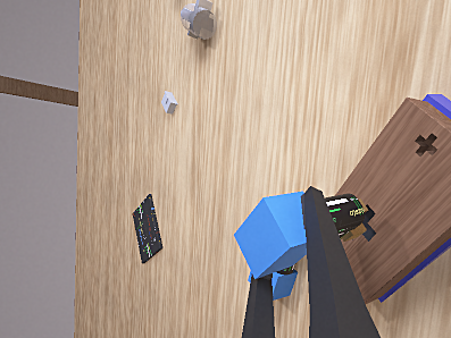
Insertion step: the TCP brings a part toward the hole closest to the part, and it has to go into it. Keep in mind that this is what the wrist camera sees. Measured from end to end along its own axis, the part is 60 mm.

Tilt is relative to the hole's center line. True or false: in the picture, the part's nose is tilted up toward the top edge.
True
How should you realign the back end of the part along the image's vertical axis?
Tilt it up
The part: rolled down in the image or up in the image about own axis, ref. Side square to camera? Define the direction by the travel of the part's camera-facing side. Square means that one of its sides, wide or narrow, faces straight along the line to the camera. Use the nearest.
up
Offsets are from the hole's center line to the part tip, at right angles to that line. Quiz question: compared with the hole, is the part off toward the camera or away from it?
Toward it
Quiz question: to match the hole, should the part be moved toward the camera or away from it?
Away from it
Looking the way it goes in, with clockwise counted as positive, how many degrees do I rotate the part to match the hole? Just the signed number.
-10
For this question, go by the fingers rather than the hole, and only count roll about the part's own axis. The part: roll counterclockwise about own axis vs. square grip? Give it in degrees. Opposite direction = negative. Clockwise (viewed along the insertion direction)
-6
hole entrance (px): (359, 222)
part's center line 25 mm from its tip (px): (318, 224)
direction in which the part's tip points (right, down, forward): [0.76, -0.15, 0.63]
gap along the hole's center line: 14.9 mm
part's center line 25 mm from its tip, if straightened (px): (317, 221)
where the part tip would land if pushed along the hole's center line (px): (368, 212)
